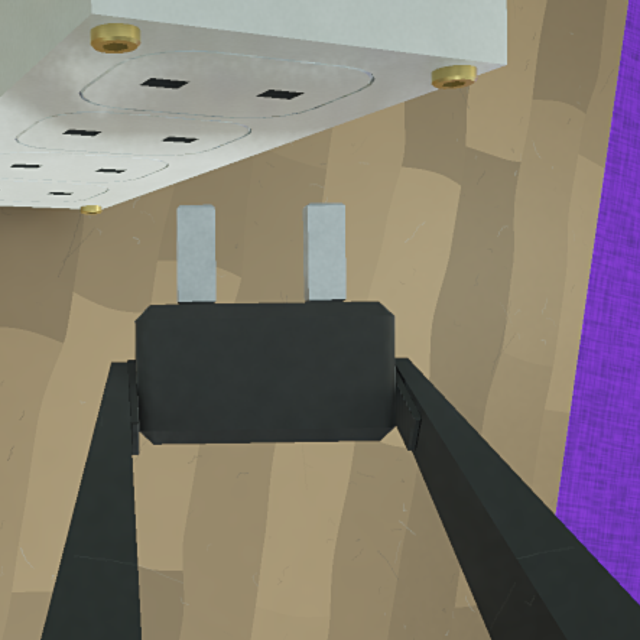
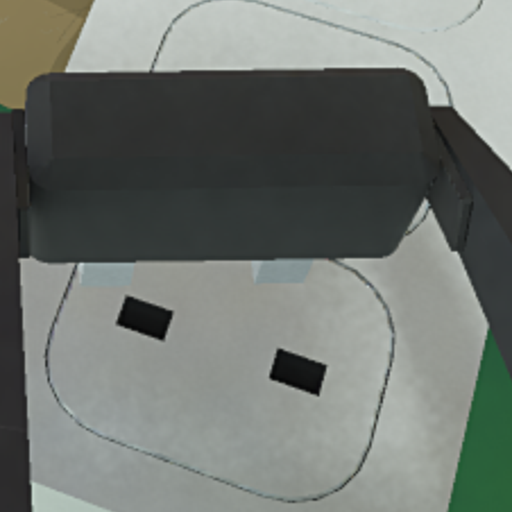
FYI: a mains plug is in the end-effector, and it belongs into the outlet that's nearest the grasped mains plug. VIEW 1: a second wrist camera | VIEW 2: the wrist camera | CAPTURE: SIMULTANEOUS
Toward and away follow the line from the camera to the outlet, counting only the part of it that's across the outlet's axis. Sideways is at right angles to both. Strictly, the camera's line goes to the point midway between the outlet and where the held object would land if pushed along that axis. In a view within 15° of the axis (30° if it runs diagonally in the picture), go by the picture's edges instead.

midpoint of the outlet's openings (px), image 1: (223,89)
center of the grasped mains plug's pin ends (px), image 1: (259,205)
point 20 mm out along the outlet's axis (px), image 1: (225,208)
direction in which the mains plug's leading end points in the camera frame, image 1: [-0.02, -1.00, -0.01]
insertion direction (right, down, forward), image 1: [-0.02, -1.00, -0.01]
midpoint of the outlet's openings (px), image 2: (220,344)
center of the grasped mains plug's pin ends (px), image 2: (190,271)
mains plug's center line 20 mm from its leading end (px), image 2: (209,202)
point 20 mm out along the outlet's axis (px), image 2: (241,287)
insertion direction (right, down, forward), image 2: [0.00, 0.51, 0.86]
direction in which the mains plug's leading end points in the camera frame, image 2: [0.00, 0.51, 0.86]
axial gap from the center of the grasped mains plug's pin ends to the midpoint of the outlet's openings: 19 mm
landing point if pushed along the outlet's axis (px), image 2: (174,327)
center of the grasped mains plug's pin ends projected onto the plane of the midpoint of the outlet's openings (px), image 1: (257,92)
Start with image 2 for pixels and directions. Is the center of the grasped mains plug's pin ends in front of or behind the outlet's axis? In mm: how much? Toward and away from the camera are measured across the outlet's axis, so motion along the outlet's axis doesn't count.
0 mm
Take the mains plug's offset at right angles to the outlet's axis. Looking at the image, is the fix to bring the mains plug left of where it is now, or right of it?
The fix is to bring it right.
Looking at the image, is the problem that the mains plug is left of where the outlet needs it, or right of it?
It's left of it.
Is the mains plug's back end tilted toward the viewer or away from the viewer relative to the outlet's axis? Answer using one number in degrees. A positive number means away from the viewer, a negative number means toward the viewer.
0
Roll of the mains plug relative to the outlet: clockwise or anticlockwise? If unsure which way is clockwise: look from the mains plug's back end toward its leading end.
anticlockwise
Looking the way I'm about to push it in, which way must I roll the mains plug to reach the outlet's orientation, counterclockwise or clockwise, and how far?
Clockwise, 22°.
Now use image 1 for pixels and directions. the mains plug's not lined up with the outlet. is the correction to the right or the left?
to the left
